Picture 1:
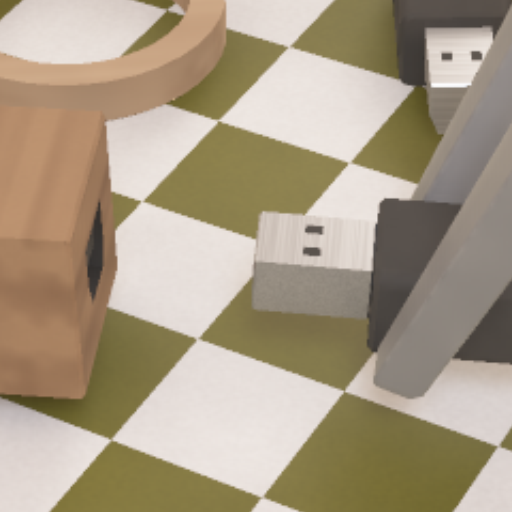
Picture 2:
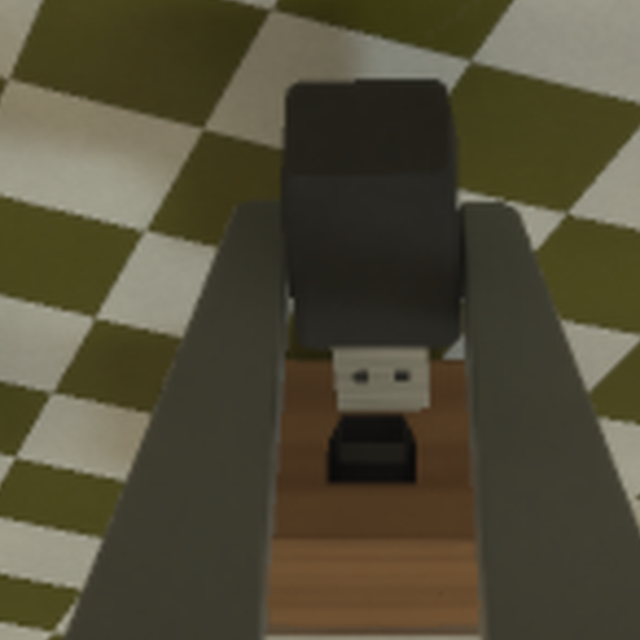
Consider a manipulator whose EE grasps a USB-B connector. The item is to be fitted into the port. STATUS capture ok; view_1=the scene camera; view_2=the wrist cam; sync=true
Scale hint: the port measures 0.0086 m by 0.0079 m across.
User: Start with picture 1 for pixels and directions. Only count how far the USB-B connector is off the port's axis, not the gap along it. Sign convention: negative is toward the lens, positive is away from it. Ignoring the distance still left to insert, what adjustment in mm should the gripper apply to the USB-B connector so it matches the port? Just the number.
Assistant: 2
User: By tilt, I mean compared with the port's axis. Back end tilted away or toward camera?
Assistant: away
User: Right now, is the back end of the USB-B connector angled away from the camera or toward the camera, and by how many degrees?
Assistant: Away from the camera, 3.8 degrees
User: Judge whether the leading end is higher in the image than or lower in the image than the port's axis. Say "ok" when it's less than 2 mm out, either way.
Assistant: ok
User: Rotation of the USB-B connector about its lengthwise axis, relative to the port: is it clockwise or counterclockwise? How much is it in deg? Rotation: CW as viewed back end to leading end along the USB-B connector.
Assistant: Clockwise, 0.3 deg
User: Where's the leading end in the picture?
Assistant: [255, 264]
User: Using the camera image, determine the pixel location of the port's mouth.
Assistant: [95, 255]
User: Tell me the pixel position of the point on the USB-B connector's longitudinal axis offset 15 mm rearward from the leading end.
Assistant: [402, 276]
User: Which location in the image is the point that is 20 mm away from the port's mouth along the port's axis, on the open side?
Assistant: [289, 267]
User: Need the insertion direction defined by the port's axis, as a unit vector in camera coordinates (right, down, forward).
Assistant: [-0.99, -0.07, 0.08]
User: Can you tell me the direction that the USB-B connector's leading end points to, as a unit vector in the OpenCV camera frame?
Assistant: [-1.00, -0.09, 0.01]
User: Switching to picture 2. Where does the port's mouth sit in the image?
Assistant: [372, 448]
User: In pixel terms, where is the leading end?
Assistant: [384, 376]
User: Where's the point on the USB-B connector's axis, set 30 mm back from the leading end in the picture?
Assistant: [369, 170]
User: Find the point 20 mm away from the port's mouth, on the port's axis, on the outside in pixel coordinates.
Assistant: [369, 347]
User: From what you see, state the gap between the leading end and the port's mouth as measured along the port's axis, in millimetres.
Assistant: 17 mm
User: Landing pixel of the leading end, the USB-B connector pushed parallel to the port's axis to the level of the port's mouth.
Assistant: [384, 459]
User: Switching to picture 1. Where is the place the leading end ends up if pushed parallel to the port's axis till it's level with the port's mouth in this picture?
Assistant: [92, 254]
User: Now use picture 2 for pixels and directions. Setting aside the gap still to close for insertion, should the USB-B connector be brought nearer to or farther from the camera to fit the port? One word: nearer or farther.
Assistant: farther
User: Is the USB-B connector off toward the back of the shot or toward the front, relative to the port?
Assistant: Toward the front
